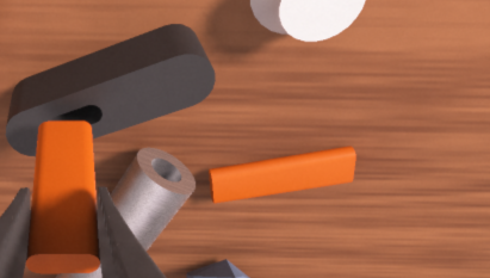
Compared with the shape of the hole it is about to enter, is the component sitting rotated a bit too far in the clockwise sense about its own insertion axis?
Yes
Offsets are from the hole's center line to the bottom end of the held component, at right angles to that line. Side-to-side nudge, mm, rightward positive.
4 mm
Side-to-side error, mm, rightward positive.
-4 mm
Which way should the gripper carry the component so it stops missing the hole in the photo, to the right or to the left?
It should carry it to the right.
